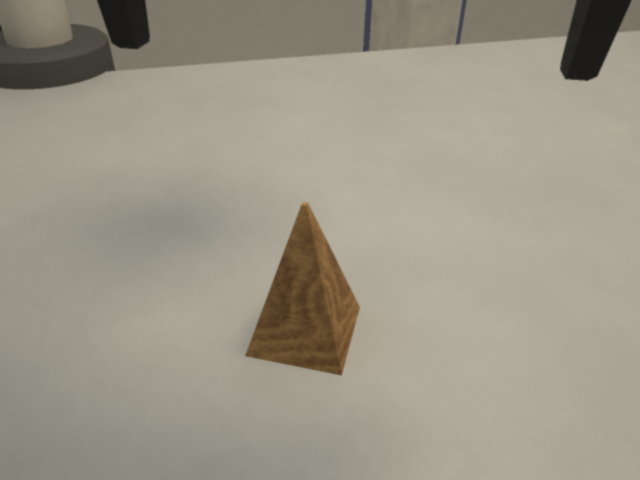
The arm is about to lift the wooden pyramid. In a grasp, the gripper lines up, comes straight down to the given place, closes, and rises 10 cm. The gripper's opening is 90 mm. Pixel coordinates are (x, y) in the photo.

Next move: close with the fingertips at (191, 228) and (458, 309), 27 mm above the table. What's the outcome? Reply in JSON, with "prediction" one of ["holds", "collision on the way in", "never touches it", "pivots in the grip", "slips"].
{"prediction": "holds"}
